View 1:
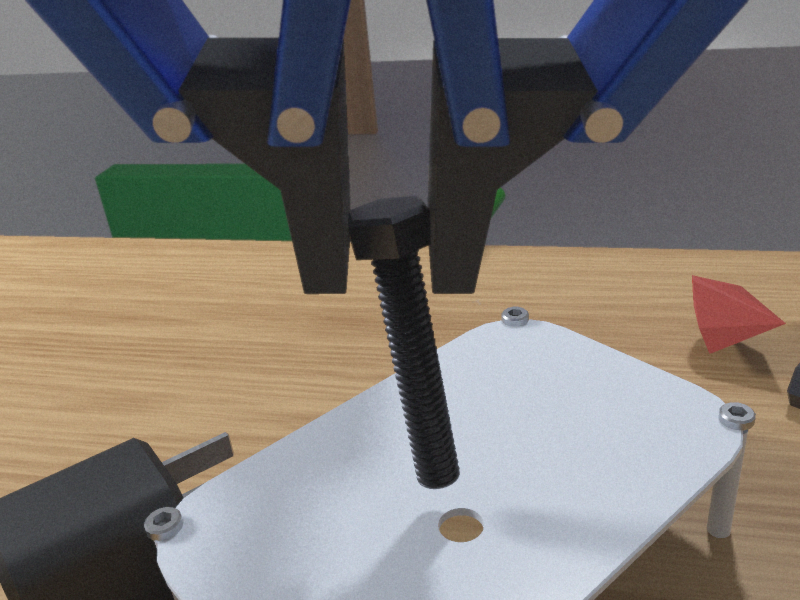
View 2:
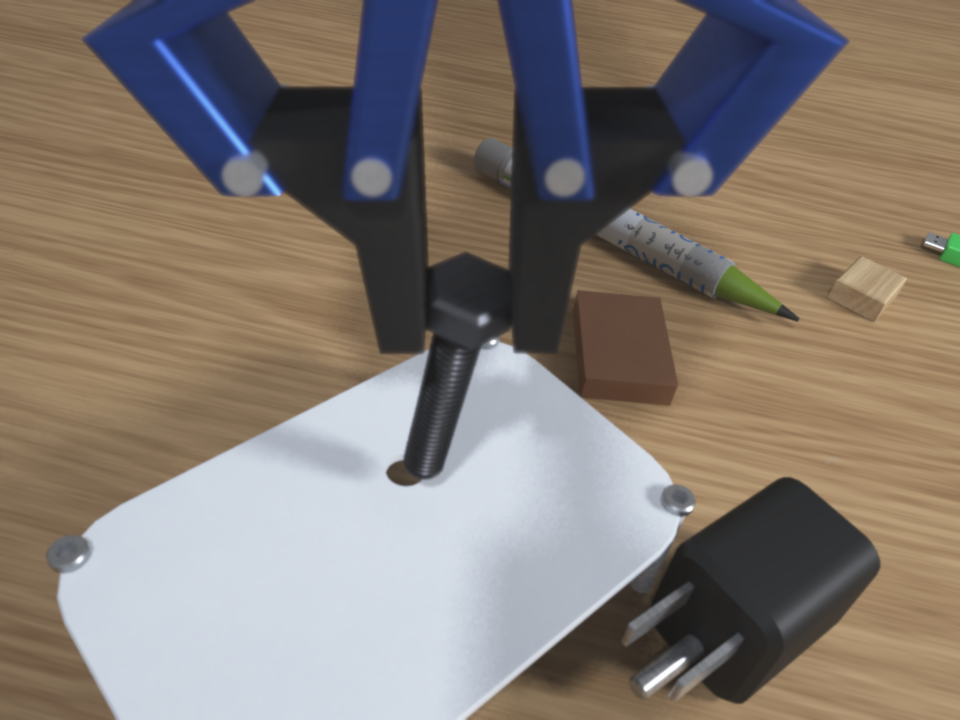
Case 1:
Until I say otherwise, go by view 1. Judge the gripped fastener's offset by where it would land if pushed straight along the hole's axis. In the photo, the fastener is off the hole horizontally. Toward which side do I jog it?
The right side
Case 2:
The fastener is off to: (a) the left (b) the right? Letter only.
a
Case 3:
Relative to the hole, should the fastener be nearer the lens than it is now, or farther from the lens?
Nearer
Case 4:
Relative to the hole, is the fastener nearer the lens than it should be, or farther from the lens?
Farther
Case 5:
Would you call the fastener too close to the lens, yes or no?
No
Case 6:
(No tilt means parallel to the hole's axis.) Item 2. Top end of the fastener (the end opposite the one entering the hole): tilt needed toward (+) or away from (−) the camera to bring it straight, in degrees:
8°
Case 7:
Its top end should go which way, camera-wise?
Toward the camera.
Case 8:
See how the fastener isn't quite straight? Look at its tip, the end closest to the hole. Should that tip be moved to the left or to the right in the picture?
Left
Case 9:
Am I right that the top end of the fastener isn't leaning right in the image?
Yes
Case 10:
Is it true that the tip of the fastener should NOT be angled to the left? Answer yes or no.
no
